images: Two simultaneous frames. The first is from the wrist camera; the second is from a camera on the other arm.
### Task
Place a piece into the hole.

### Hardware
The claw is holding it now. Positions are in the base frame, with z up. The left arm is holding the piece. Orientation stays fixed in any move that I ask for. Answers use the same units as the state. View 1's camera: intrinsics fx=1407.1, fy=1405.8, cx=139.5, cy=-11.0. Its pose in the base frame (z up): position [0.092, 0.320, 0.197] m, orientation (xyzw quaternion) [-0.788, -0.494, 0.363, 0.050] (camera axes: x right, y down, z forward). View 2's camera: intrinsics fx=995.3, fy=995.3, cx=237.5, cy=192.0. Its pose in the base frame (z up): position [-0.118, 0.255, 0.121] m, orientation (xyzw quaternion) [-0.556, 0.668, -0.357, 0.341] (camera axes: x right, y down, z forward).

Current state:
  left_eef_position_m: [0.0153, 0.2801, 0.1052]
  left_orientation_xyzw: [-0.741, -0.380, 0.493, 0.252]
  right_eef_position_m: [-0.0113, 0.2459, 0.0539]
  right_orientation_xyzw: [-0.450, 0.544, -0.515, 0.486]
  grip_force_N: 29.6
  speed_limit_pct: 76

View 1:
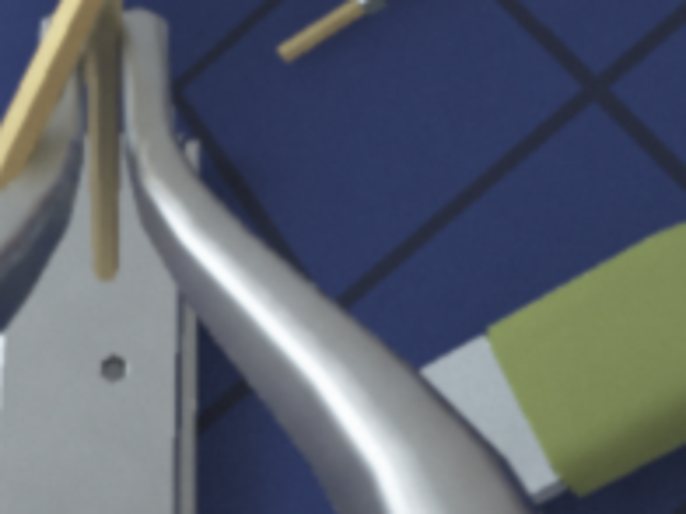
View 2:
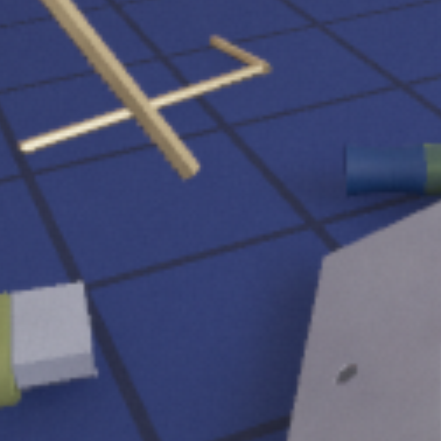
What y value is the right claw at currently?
0.2459
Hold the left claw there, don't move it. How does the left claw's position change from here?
[0.0000, 0.0000, 0.0000]
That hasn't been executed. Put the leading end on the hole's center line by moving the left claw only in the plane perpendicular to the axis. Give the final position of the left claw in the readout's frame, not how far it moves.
[0.0170, 0.2807, 0.1045]
